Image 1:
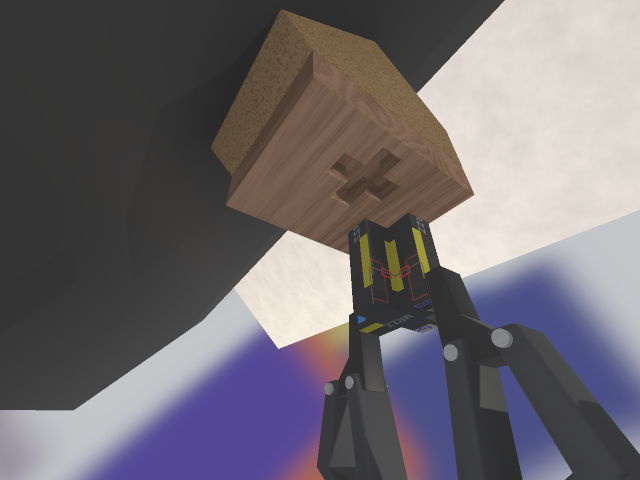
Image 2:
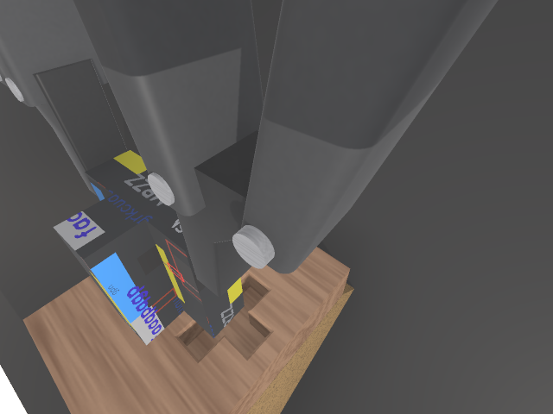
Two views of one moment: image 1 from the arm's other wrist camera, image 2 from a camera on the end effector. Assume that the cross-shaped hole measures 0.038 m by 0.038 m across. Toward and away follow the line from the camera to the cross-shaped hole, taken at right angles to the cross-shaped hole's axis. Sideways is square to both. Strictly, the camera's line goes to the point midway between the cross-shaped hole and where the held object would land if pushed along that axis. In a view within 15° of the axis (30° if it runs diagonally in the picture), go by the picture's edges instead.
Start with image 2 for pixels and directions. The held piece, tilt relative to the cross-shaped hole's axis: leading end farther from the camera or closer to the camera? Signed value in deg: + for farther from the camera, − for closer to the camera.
-0.7
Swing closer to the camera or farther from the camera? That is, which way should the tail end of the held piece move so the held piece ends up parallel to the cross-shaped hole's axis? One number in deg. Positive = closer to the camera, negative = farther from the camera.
0.7
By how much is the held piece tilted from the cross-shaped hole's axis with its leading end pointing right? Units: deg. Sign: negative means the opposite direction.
-1.4
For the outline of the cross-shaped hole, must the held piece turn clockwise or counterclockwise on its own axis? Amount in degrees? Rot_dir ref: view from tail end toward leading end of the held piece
Clockwise, 3.2°
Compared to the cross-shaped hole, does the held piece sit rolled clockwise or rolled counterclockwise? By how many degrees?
Counterclockwise, 3.2°
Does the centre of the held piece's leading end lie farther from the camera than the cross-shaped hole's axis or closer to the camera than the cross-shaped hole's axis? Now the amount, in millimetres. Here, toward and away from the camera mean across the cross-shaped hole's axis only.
Closer, 3.3 mm
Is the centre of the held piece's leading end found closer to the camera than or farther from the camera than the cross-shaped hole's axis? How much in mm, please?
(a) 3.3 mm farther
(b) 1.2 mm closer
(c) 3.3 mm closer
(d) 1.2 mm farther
c
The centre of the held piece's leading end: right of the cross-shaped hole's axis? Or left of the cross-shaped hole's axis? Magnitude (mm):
Left, 9.5 mm
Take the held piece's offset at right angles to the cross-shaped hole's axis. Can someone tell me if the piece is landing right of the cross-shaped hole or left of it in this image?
It's landing left of it.
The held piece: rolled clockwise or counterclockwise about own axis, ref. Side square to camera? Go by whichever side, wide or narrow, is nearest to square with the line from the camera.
Counterclockwise
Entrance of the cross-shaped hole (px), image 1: (364, 180)
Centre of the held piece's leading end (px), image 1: (387, 239)
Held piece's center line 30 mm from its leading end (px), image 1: (397, 298)
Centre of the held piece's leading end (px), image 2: (187, 284)
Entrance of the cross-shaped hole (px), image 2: (225, 311)
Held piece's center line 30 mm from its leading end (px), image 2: (162, 219)
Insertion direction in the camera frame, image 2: [0.02, 0.71, 0.71]
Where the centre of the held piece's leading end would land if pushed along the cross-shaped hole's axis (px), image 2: (205, 328)
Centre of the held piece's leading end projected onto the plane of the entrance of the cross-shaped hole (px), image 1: (378, 188)
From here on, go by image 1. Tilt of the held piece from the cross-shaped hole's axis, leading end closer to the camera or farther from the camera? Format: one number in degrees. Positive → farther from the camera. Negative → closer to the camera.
1.1
